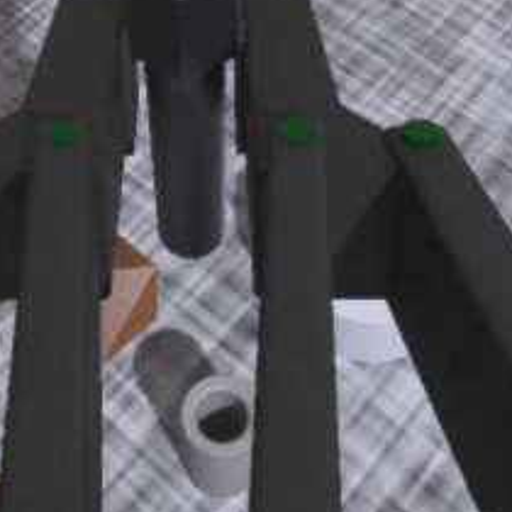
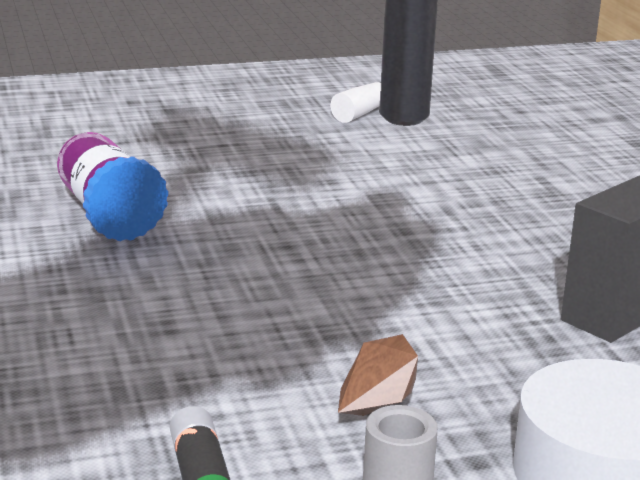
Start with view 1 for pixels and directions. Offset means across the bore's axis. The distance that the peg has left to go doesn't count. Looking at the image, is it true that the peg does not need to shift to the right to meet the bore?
No
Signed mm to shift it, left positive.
-5.6 mm
